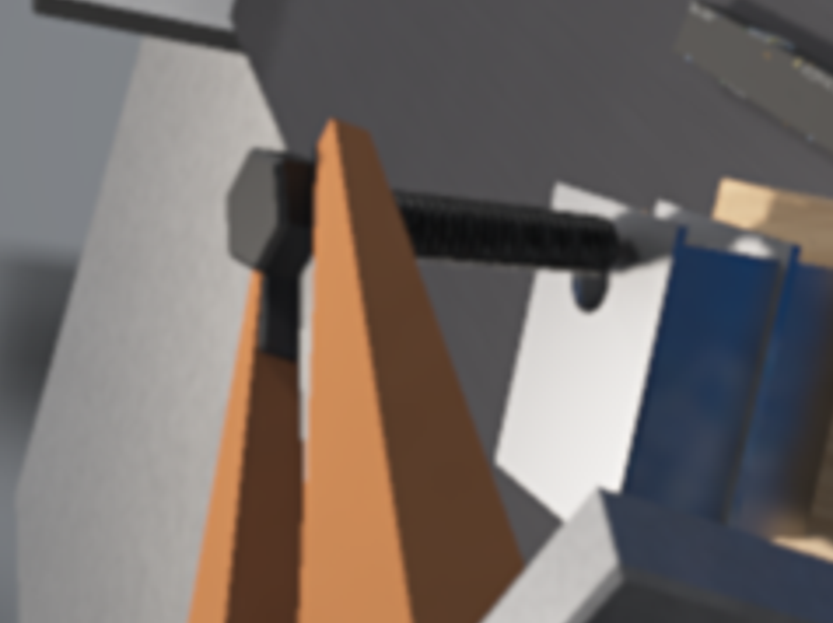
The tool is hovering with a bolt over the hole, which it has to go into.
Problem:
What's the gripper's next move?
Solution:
Tilt the bolt's rear end 2.4° up in the image and 9.8° away from the camera, pivoting on its leading end. Shift the bolt 0.7 cm down in the image and 0.5 cm away from the camera. Then slide it straight in.
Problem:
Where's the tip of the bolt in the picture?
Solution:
[599, 245]
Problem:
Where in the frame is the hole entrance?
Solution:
[590, 279]
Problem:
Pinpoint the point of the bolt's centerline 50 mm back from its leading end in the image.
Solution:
[383, 222]
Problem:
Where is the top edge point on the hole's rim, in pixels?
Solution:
[594, 245]
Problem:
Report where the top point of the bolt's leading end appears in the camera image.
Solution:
[601, 215]
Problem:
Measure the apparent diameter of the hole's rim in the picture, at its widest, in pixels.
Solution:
69 px
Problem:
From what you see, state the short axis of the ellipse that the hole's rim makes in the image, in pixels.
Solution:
40 px
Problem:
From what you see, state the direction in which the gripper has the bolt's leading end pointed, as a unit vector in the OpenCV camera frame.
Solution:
[0.86, 0.13, 0.50]
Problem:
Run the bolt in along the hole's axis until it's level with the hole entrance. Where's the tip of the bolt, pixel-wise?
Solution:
[611, 247]
